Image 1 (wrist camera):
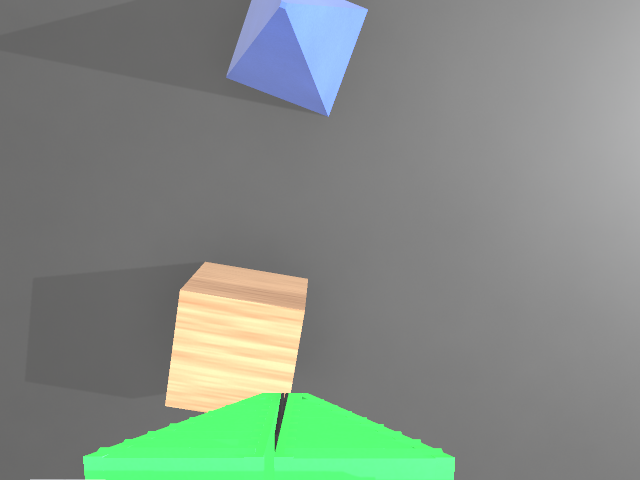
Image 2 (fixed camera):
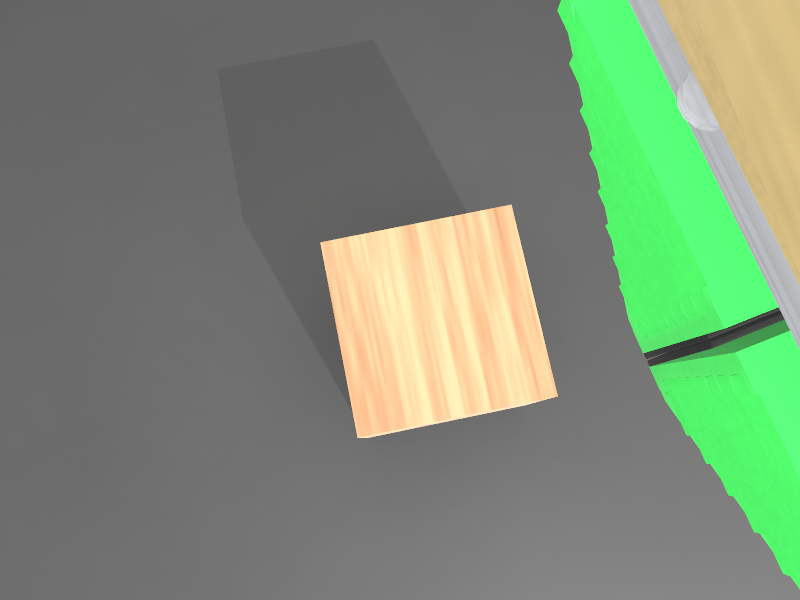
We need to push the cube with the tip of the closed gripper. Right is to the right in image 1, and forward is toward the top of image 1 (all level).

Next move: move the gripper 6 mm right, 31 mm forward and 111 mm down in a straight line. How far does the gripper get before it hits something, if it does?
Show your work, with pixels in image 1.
Path of the gripper's tip: [285, 416] to [314, 228]
Height above the table: 142 mm to 31 mm
Nothing is in the way.
Answer: All the way
